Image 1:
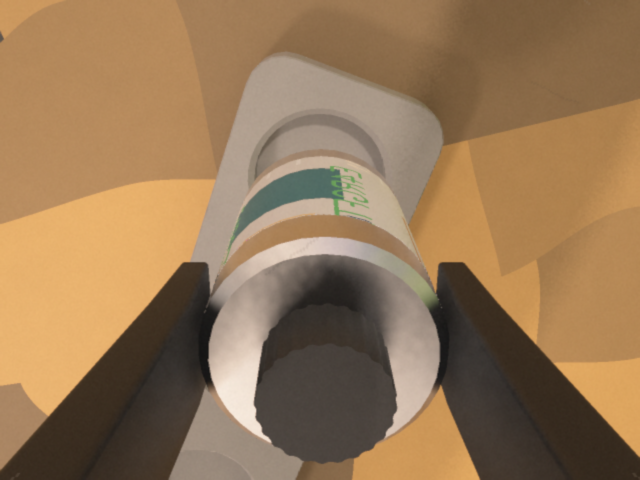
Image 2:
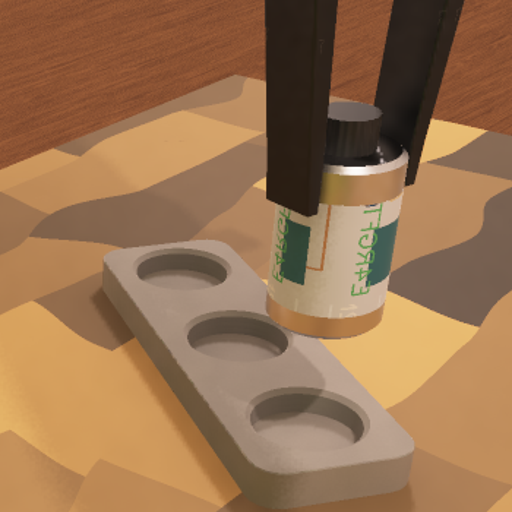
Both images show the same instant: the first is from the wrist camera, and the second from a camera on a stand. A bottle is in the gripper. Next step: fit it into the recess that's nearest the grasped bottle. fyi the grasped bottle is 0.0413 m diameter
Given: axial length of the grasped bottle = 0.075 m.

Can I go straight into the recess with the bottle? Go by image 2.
Yes. It's lined up and straight, so guide it straight in.
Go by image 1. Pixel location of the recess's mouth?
(320, 181)
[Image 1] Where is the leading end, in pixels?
(320, 226)
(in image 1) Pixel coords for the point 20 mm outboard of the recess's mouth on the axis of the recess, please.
(320, 200)
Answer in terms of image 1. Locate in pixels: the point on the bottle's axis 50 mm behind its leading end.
(323, 321)
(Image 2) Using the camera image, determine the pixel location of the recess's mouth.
(307, 417)
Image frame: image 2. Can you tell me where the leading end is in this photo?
(322, 314)
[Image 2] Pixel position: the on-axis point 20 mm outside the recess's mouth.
(313, 372)
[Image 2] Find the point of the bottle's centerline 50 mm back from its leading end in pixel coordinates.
(340, 183)
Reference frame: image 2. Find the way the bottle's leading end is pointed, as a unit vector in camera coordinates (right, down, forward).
[0.03, 0.83, 0.55]
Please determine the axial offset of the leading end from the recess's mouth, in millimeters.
44.2 mm
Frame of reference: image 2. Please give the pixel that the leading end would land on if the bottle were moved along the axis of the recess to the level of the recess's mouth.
(308, 418)
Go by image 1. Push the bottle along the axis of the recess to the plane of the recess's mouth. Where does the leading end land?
(320, 179)
